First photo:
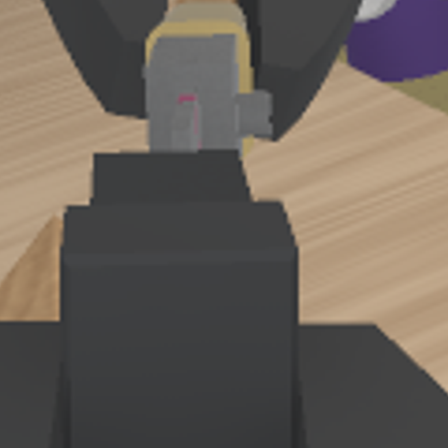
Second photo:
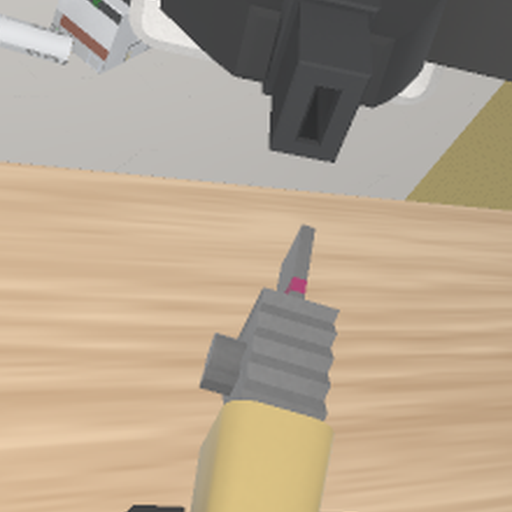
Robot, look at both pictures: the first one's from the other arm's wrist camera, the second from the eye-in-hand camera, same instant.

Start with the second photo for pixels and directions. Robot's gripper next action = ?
Swing the held part's rear end 7 degrees right, pivoting on its tip. Twist it 3 degrees counterclockwise, as seen from its rear end. Shift the held part 2.7 mm right and 0.8 mm to the near side. Then slide it straight in.

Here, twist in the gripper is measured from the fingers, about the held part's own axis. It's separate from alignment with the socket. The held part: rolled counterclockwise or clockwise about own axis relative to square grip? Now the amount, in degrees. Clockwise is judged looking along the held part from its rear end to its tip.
14 degrees clockwise

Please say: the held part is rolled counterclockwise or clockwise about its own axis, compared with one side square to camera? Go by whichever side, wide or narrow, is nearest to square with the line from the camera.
Clockwise
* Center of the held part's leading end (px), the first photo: (182, 176)
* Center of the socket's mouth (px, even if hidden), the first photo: (167, 268)
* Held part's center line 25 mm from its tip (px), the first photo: (197, 103)
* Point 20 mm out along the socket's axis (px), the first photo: (159, 180)
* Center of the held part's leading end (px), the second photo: (297, 246)
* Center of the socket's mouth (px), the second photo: (317, 116)
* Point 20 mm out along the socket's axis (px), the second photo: (317, 214)
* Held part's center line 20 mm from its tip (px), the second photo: (276, 372)
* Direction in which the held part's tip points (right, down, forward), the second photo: [0.16, -0.75, 0.65]
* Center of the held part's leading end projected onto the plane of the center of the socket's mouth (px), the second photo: (300, 120)
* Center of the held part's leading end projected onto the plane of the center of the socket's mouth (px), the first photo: (197, 286)
